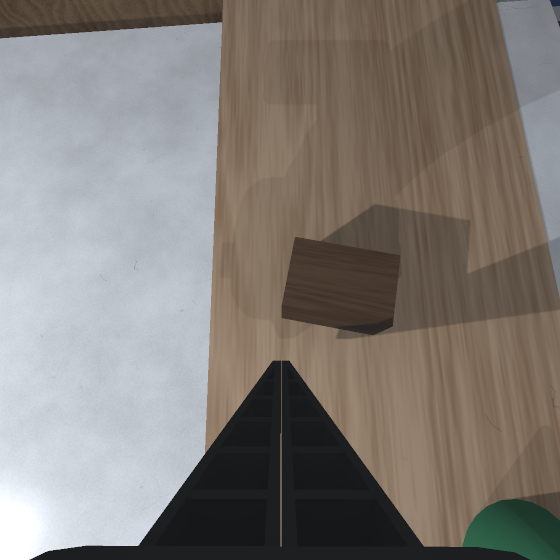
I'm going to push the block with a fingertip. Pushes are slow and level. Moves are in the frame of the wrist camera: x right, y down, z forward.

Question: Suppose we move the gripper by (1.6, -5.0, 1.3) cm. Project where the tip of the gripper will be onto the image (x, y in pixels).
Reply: (312, 263)

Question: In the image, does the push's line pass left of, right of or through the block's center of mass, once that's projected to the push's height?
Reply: Left of it

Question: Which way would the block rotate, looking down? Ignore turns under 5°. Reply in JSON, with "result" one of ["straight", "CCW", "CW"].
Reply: {"result": "CW"}

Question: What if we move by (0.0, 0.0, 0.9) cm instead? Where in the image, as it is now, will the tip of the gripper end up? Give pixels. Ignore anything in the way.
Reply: (281, 363)

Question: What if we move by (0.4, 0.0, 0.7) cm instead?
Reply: (288, 363)

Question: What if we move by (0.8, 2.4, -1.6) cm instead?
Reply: (300, 432)

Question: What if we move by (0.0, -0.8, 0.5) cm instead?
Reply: (280, 349)

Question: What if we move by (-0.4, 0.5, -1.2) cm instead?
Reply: (271, 384)

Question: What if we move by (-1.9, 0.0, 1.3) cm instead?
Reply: (244, 361)
